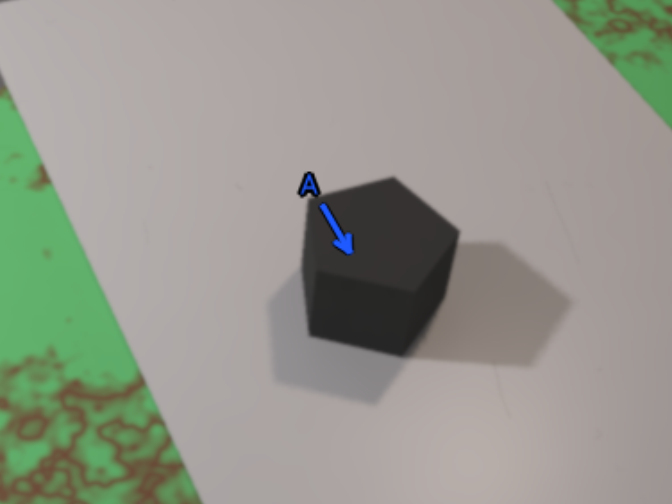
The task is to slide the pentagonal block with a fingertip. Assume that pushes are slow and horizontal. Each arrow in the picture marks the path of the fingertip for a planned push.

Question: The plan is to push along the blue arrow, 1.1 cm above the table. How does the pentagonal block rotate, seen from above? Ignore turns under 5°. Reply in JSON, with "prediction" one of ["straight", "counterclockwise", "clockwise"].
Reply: {"prediction": "straight"}
